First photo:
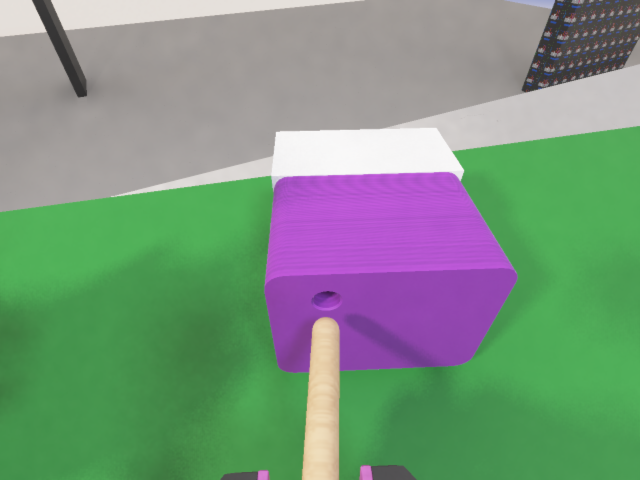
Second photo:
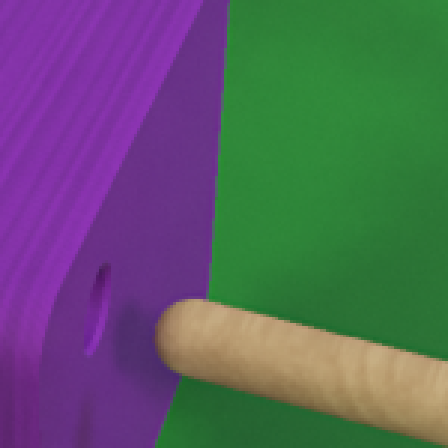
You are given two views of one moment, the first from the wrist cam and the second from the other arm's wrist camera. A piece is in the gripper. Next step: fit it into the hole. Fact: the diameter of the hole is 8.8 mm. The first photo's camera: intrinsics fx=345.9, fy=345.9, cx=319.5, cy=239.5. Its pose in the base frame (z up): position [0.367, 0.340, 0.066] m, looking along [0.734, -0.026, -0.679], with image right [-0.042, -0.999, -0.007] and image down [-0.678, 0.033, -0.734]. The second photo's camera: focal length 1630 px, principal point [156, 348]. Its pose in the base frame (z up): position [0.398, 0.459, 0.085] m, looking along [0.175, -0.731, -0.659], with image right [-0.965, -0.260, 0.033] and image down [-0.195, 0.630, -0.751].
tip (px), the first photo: [326, 319]
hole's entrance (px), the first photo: [326, 301]
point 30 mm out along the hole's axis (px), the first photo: [333, 397]
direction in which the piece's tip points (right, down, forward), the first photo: [0.04, -0.68, 0.73]
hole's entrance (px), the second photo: [97, 309]
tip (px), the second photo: [157, 328]
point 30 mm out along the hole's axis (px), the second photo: [385, 366]
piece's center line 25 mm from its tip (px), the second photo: [395, 390]
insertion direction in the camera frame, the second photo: [-0.97, -0.19, 0.17]
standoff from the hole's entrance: 6.5 mm
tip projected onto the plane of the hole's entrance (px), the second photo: [95, 315]
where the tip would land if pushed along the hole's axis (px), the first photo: [325, 302]
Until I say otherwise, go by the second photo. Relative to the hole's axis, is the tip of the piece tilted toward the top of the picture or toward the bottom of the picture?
up
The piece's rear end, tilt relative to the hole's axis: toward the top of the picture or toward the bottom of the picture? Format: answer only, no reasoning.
down
